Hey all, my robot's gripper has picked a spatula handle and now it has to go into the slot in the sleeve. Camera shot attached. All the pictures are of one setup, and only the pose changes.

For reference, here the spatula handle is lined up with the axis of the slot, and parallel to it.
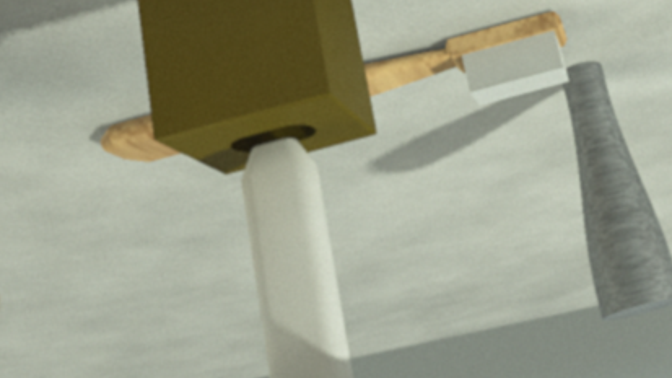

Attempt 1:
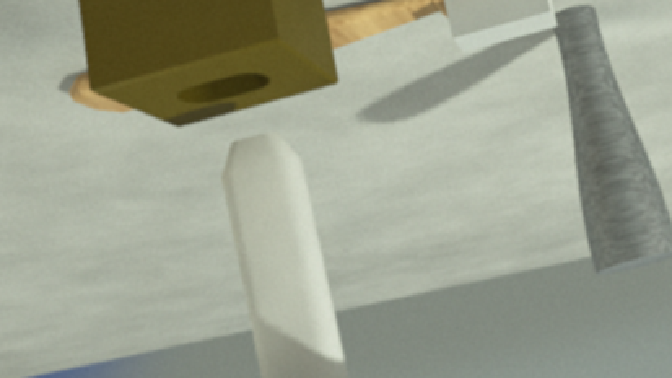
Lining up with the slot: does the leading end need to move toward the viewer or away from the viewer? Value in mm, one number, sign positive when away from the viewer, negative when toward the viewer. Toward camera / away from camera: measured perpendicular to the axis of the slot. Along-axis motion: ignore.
-2

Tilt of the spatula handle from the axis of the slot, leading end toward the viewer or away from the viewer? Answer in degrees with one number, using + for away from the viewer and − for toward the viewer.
-6
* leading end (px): [255, 138]

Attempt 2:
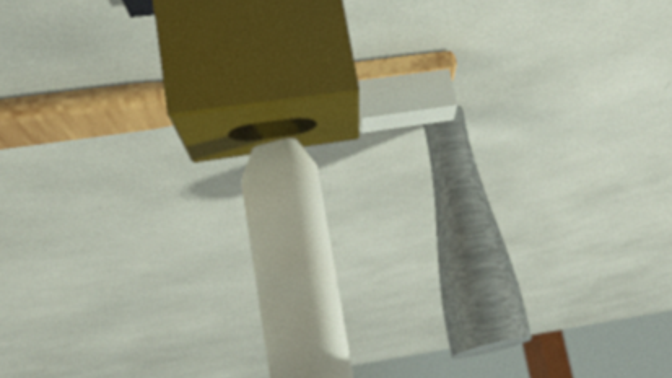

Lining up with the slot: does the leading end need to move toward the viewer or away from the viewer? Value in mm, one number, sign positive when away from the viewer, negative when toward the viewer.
0

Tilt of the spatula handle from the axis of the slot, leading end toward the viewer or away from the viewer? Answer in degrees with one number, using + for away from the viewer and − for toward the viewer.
0
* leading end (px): [274, 145]

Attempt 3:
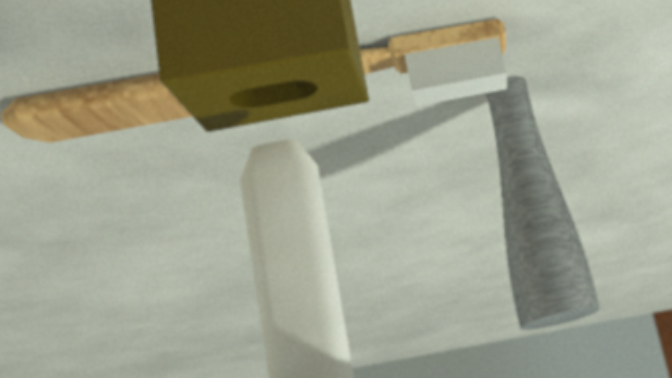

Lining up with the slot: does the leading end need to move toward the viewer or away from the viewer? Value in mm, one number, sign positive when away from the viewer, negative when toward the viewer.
-2

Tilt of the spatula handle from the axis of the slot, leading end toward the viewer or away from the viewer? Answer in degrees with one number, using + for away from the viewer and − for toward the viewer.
-1
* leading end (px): [274, 145]

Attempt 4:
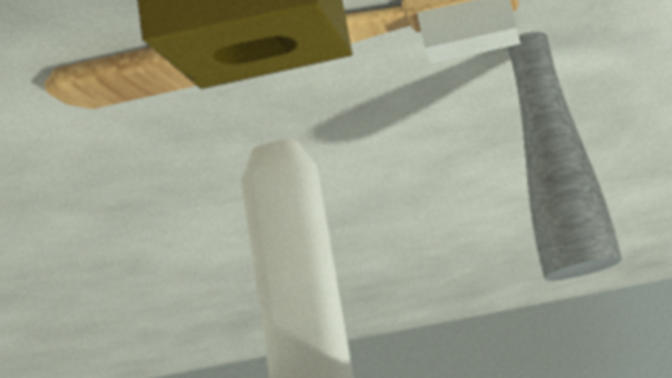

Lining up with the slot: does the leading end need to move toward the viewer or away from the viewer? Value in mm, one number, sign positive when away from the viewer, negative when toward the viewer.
+2

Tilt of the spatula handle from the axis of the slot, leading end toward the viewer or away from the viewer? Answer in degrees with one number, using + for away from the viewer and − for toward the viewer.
0
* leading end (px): [274, 145]
